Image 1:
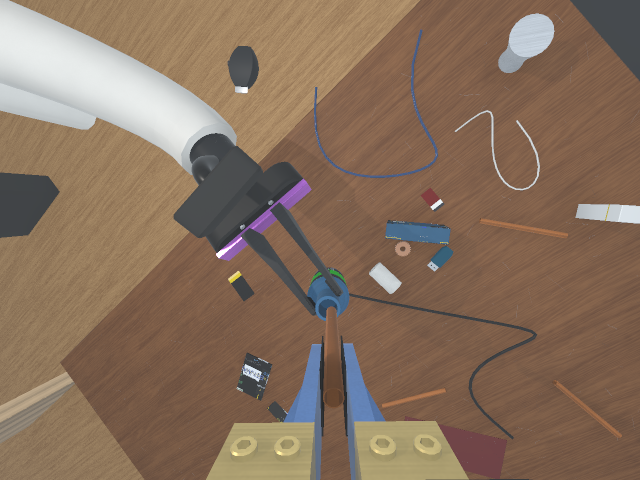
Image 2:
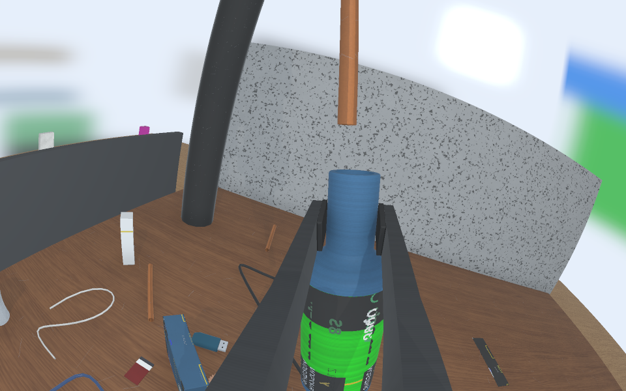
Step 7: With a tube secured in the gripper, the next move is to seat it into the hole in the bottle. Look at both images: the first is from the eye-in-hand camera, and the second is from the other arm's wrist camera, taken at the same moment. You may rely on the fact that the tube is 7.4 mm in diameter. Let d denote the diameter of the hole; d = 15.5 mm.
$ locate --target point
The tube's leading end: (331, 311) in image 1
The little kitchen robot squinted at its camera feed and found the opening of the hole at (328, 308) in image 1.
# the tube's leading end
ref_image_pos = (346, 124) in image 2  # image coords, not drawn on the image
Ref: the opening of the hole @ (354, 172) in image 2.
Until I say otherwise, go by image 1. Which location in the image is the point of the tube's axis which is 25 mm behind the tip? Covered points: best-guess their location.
(331, 322)

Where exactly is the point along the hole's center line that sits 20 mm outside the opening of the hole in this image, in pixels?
(327, 316)

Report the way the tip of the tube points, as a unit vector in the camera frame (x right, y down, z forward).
[0.02, -0.04, 1.00]

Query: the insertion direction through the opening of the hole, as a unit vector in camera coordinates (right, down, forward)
[0.02, -0.04, 1.00]

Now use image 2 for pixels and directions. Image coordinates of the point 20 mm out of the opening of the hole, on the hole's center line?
(357, 121)

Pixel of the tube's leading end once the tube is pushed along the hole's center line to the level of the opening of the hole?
(344, 171)

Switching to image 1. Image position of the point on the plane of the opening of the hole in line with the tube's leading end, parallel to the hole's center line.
(331, 305)
